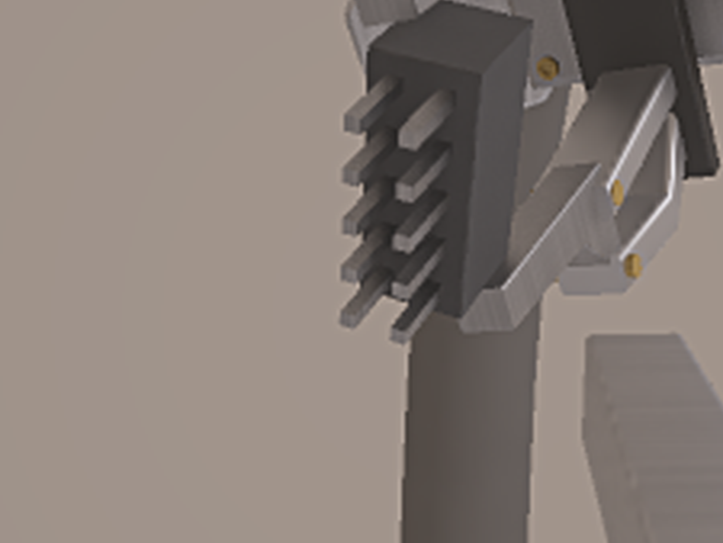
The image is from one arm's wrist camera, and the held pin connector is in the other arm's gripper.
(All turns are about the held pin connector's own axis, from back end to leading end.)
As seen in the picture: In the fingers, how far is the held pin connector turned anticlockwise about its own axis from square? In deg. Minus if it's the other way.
-22
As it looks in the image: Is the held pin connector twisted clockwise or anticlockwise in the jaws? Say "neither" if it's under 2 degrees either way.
clockwise
